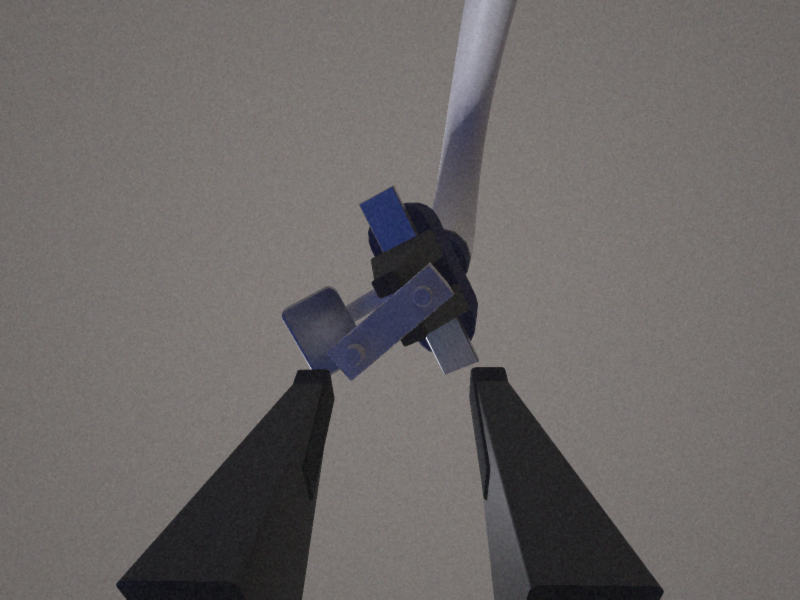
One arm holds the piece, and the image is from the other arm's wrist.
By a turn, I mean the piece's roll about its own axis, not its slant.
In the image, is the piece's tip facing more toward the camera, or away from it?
Toward
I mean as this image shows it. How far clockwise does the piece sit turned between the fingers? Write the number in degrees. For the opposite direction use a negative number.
-15
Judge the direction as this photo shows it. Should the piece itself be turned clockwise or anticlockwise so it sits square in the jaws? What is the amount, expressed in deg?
15° clockwise
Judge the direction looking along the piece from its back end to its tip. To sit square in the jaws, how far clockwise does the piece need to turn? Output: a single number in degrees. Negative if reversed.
-15
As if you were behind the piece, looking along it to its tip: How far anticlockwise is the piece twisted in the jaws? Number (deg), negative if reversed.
-15
